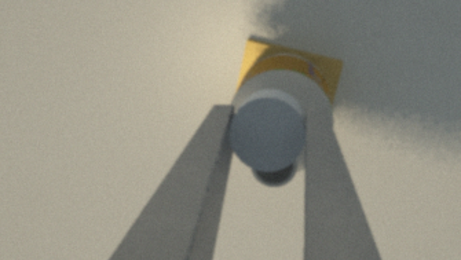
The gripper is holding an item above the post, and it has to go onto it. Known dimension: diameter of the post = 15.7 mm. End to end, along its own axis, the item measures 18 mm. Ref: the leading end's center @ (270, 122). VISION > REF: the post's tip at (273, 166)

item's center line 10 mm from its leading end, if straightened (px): (268, 133)
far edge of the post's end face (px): (270, 187)
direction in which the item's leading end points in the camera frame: [-0.02, -0.18, 0.98]
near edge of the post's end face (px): (277, 144)
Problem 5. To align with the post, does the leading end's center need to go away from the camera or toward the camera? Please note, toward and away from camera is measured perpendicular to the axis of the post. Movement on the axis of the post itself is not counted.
away
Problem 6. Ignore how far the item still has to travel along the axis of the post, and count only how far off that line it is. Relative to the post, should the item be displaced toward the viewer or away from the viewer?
Away from the viewer
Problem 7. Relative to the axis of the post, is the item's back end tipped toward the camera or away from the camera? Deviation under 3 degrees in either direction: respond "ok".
toward
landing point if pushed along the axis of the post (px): (272, 114)
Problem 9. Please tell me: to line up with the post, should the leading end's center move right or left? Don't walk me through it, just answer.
right
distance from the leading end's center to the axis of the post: 18 mm
